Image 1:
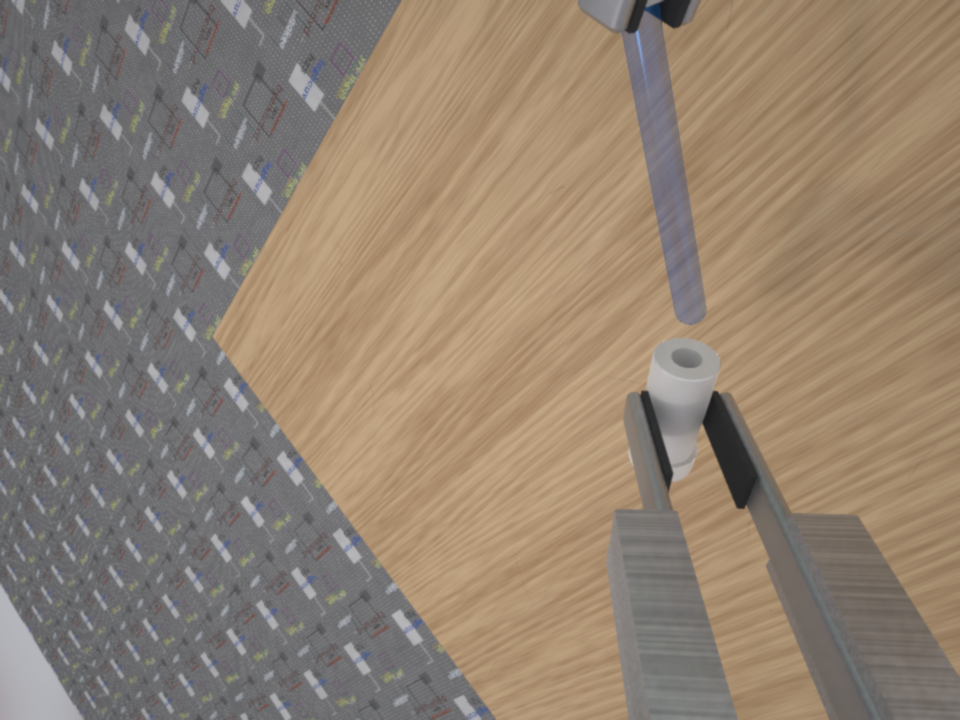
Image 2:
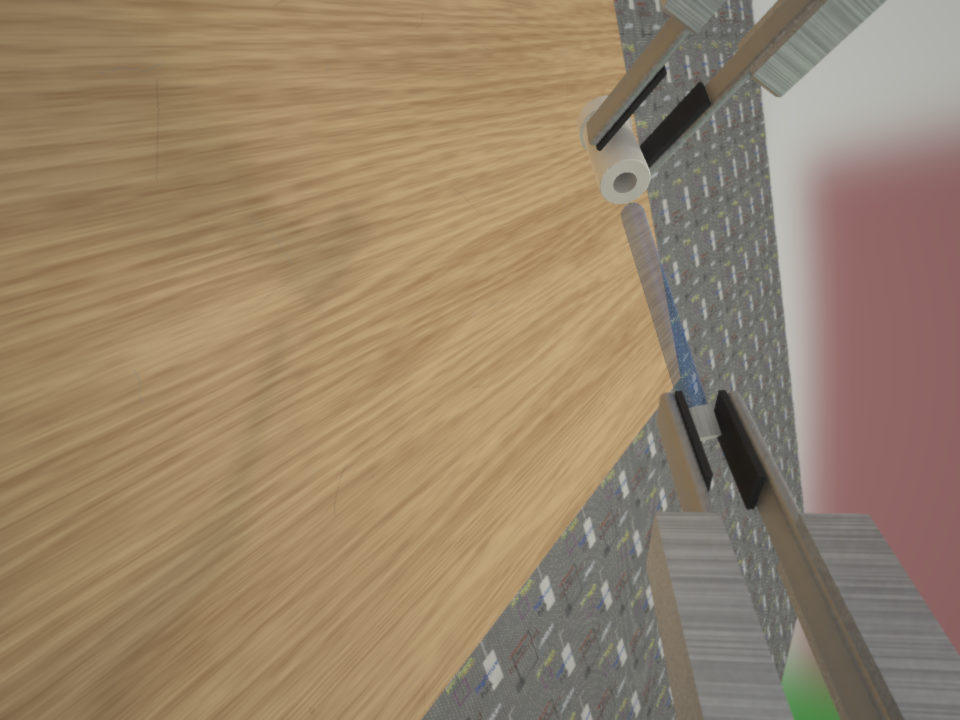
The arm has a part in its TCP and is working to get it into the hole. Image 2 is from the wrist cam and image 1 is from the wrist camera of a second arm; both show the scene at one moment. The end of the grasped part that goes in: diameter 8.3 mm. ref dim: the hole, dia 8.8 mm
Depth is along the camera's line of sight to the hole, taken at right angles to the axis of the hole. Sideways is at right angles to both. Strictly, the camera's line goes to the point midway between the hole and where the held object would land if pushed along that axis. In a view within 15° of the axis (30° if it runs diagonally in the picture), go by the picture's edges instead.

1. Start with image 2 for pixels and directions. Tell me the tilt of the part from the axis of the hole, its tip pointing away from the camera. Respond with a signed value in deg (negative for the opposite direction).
-21
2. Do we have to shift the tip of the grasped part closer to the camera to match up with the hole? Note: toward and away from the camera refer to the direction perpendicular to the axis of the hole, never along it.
yes
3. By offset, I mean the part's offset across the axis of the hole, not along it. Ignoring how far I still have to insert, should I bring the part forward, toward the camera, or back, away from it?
I should bring it forward.
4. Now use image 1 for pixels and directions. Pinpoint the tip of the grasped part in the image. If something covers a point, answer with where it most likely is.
(692, 322)
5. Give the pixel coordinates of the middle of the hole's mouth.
(686, 357)
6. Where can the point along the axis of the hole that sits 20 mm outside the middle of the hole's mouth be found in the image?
(701, 303)
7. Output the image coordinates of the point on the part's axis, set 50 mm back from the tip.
(661, 141)
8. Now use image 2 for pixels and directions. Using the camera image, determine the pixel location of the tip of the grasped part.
(629, 205)
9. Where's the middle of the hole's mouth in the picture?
(624, 182)
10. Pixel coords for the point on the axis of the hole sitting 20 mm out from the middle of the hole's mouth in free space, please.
(636, 214)
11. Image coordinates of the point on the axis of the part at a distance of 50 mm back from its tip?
(669, 329)
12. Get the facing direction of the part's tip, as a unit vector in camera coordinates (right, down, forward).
[-0.17, -0.93, 0.33]
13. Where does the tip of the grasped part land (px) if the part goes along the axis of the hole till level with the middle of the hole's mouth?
(622, 186)
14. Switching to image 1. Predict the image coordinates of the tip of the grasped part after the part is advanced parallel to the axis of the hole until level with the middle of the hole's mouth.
(684, 354)
